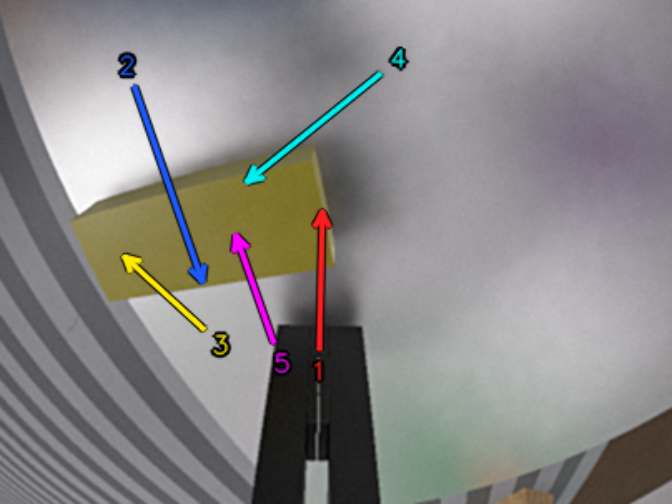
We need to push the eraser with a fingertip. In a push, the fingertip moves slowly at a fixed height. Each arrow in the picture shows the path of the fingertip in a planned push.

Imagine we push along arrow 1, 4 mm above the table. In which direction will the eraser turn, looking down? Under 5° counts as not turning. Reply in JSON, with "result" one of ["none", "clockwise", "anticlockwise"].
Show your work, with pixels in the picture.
The push goes from (319, 348) to (322, 212).
In the picture, it goes mostly up.
The center of mass is at (198, 229). Projected to the push's height, it's at (200, 225).
The push's line passes right of the center of mass.
Pushing up, right of the center of mass, turns it counterclockwise.
Answer: {"result": "anticlockwise"}
